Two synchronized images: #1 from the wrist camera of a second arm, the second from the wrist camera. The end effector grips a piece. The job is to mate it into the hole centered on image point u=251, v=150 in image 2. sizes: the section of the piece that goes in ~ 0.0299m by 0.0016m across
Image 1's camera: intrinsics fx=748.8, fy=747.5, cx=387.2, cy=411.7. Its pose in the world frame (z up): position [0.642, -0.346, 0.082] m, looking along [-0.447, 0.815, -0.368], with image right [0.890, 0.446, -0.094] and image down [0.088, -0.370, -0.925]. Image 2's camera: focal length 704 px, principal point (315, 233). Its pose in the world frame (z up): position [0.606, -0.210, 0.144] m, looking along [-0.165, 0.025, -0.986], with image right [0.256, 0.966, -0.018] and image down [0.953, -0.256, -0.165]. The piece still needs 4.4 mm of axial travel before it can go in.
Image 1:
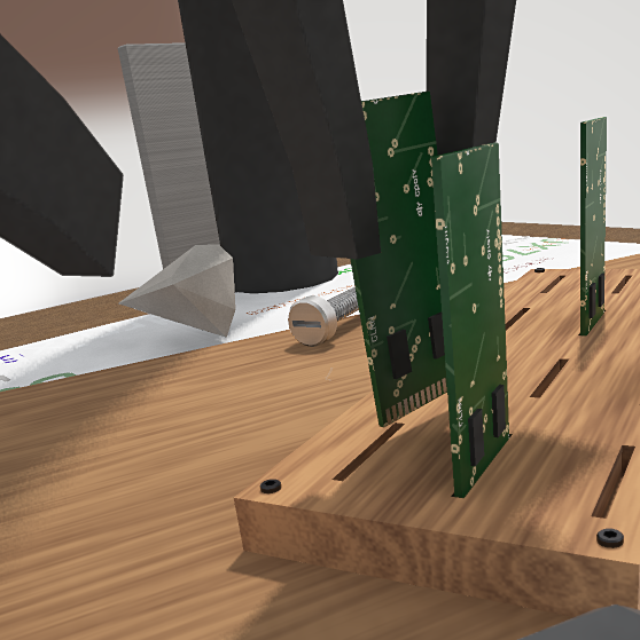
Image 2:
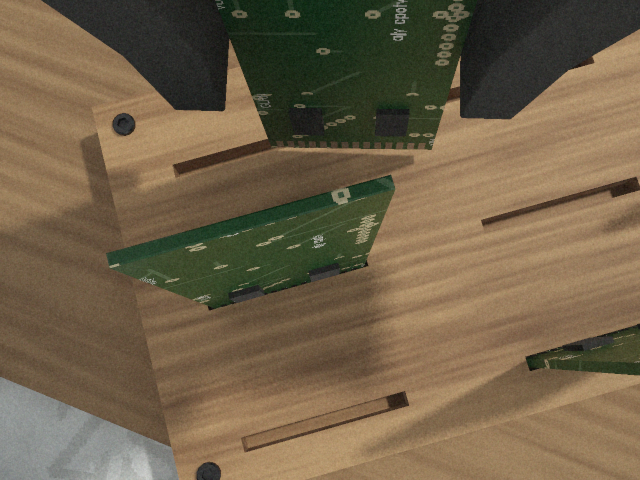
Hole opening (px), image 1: (371, 449)
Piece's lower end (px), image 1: (424, 403)
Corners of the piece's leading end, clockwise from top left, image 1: (379, 427), (460, 381), (465, 382), (384, 428)
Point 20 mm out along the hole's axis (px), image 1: (361, 365)
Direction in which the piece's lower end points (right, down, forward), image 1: [0.15, 0.92, 0.37]
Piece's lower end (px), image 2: (350, 144)
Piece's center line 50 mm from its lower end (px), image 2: (345, 5)
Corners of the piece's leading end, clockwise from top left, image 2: (271, 139), (431, 141), (431, 150), (271, 147)
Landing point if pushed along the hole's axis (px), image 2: (350, 151)
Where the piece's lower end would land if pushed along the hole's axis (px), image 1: (425, 420)

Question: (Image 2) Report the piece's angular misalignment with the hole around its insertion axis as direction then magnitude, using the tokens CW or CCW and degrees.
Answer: CW 18

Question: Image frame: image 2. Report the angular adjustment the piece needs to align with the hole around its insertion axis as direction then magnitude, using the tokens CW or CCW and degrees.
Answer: CCW 18

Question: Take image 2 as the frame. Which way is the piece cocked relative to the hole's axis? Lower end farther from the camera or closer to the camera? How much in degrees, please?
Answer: Closer, 3°

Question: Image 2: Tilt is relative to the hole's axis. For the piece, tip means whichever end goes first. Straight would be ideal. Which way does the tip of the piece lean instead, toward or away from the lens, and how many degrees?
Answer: Toward the lens, 3°

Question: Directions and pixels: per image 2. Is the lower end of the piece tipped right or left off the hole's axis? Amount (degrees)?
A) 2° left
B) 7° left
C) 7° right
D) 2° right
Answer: D

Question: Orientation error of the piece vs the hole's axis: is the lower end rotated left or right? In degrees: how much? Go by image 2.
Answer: Right, 2°

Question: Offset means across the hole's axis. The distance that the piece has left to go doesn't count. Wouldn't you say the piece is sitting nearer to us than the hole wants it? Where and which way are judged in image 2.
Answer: Yes

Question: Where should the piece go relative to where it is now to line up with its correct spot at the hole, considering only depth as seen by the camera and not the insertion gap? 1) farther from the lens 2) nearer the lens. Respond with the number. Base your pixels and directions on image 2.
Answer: 1

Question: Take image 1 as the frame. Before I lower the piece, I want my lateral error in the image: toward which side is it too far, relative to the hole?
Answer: The right.
